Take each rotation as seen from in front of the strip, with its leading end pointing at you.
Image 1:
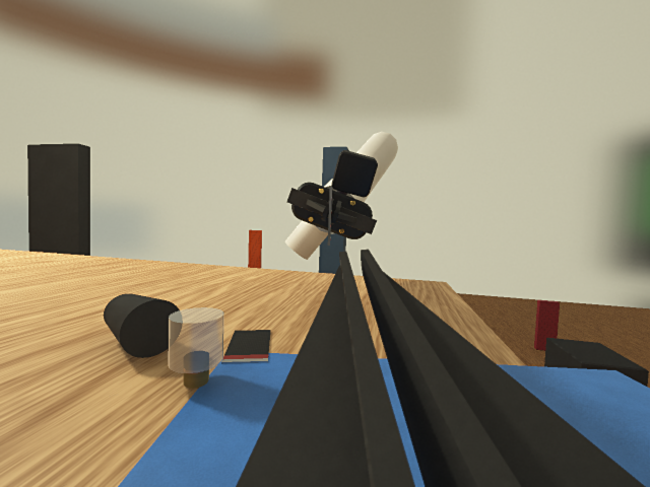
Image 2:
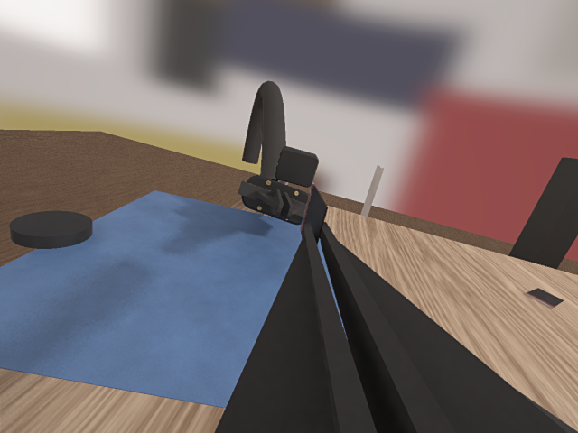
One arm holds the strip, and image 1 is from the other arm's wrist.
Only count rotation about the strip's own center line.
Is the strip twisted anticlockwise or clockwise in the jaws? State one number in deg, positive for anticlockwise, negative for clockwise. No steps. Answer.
+19

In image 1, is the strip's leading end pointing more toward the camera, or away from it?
toward
